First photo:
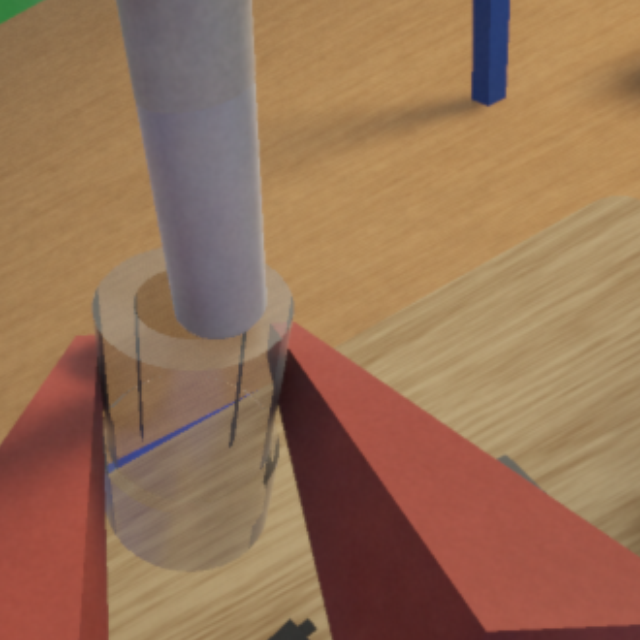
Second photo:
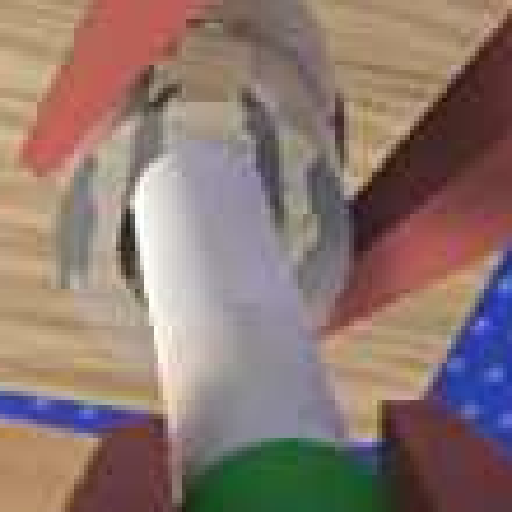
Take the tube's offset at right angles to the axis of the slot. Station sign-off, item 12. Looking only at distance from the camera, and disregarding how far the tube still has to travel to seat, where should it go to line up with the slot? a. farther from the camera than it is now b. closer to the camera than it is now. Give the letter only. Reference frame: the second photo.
a
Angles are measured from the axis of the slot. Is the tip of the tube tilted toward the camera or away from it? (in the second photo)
toward
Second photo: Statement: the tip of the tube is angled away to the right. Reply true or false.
false
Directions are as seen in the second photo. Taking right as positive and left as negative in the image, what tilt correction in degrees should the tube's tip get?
7.0°
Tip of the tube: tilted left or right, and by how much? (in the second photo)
Left by 7.0°
